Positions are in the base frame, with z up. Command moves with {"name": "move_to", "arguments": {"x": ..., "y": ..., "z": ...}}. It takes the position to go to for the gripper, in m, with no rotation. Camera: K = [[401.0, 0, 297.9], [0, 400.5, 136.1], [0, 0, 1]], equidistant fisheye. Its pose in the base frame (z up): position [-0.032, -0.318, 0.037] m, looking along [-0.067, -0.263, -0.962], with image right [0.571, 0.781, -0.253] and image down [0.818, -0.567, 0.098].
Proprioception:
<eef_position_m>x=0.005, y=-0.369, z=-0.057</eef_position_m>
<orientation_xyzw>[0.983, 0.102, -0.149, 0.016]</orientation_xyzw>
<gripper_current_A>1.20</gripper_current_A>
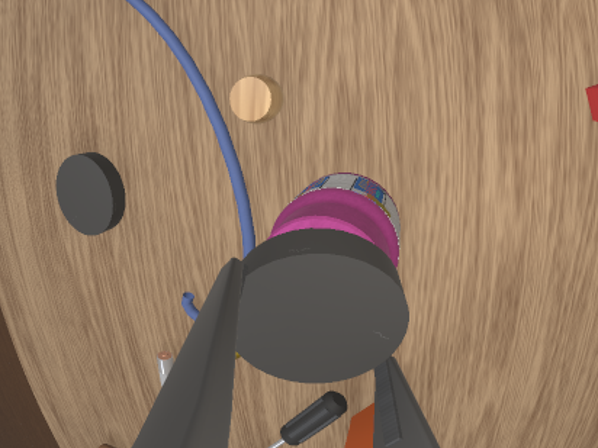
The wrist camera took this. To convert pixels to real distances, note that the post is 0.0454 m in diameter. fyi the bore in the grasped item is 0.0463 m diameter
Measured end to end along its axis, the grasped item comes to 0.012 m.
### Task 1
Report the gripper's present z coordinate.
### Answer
-0.057 m
